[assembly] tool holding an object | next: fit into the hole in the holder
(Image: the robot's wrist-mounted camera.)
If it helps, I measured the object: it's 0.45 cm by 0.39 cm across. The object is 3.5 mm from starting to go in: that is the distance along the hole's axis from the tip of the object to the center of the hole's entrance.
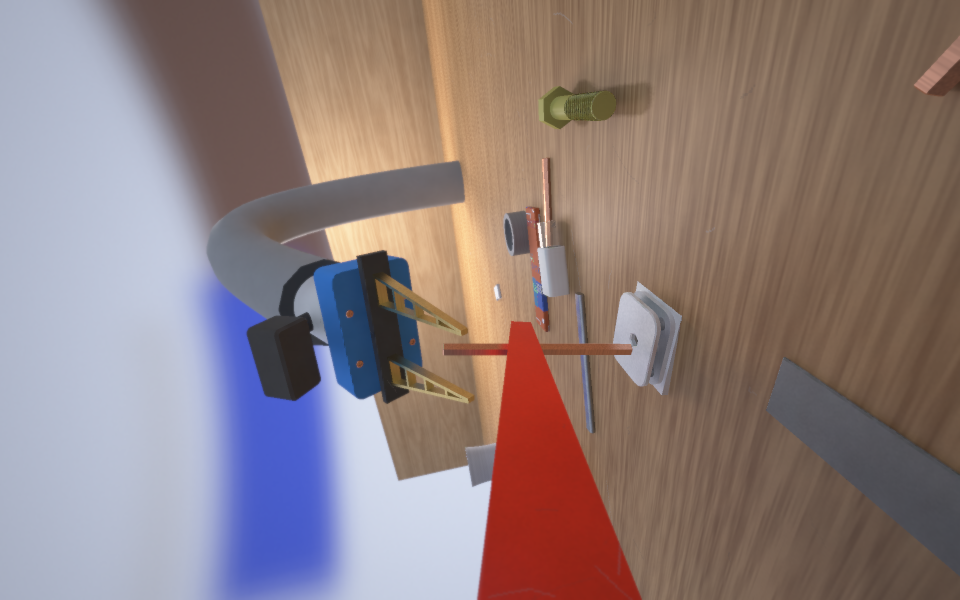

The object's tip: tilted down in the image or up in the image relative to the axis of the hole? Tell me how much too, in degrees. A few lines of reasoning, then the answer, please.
Tip at x=629, y=349
50 mm back along its center line: x=496, y=349
If it were straight, that would be at x=496, y=367
The difference has a component of 17.6 px up in the image
At about 2.93 px/mm, that's 17.6 / 2.93 = 6.0 mm
Its back end leans asin(6.0 / 50) = 7° that way, so its tip points down in the image
=> 7 degrees down
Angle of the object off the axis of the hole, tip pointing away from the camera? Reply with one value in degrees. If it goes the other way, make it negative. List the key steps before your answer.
If it were straight, the object would be seen about 62° from end-on
It's seen about 59° from end-on
Its back end leans 62 - 59 = 3° closer to the camera, so its tip points farther from the camera
=> 3
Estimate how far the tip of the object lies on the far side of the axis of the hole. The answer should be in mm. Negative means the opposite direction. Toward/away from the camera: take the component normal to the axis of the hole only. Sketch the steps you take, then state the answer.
Tip at x=629, y=349, hole at x=633, y=340
Gap along the axis ≈ 3.5 mm
Pushed straight in, it lands at x=638, y=348
Its miss has a component of 3.5 px closer to the camera
Scale that way ≈ 1.4 px/mm
Offset = 3.5 / 1.4 = 2.5 mm
=> -2.5
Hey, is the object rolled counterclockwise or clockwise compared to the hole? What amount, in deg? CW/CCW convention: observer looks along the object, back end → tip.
Can't tell exactly from this view: somewhere between 25 degrees clockwise and 12 degrees counterclockwise. A closer look or another angle would help.
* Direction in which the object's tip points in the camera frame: [0.98, 0.02, 0.18]
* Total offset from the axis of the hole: 4.0 mm
